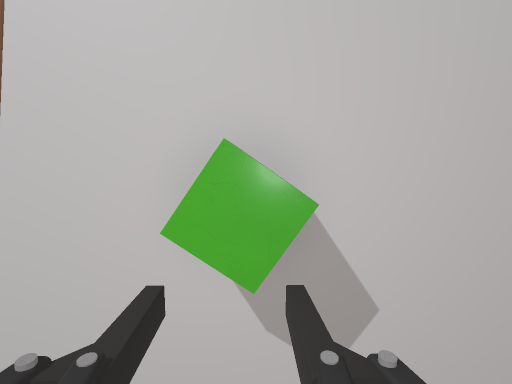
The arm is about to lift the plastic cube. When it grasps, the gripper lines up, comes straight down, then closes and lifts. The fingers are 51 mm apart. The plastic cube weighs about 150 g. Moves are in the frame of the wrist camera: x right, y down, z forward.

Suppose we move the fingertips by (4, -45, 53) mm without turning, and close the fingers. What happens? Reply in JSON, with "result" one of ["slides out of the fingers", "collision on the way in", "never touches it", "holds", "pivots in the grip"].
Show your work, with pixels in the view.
Open fingertips: (199, 194) and (283, 194)
Their height above the table: 17 mm
Way in: a finger hits the plastic cube at (293, 191).
Answer: {"result": "collision on the way in"}
